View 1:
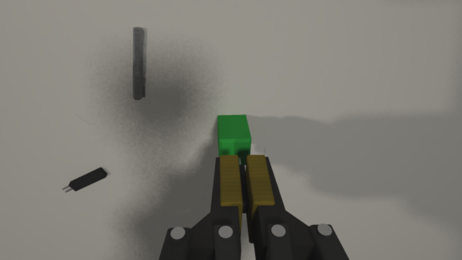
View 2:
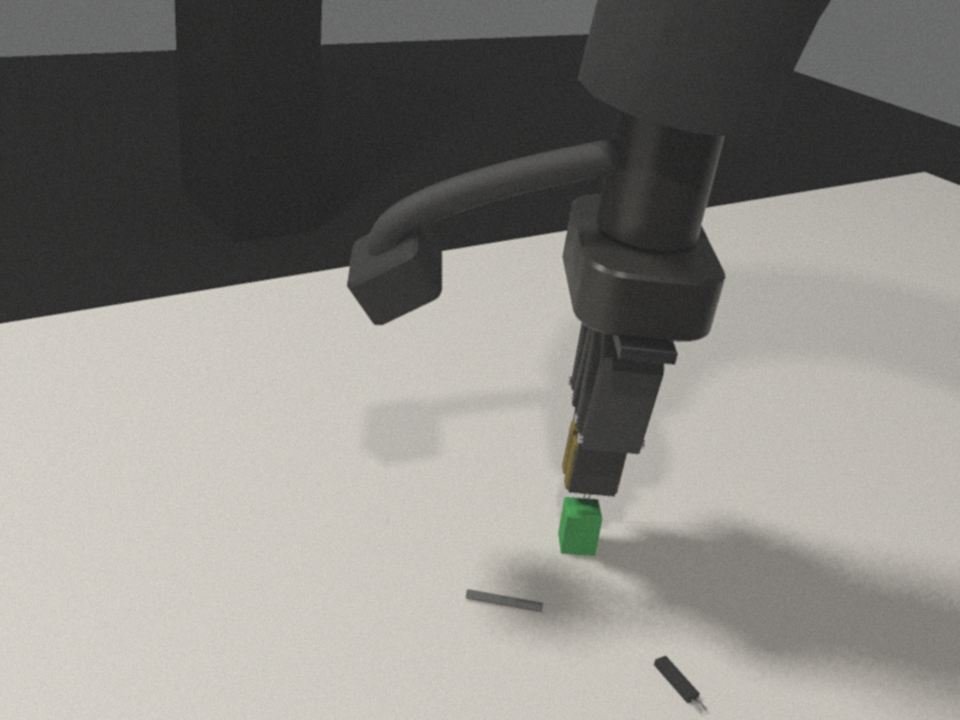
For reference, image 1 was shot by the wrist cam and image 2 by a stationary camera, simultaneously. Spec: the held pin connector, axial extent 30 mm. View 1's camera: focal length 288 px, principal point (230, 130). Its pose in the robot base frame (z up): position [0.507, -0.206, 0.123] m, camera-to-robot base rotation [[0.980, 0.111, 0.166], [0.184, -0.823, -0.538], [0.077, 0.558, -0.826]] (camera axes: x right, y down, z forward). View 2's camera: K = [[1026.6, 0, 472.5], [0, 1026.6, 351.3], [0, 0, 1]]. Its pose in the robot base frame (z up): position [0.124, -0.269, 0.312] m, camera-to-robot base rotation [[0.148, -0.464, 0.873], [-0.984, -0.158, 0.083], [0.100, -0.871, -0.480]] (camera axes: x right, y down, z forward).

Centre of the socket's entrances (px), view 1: (238, 155)
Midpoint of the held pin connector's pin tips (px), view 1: (239, 159)
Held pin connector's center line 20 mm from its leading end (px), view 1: (242, 190)
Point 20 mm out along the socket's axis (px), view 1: (243, 183)
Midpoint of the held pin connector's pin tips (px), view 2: (586, 498)
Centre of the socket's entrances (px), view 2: (585, 503)
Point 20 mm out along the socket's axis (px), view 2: (591, 470)
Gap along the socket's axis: 3.1 mm
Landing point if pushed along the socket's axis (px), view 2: (585, 503)
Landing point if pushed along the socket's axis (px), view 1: (238, 155)
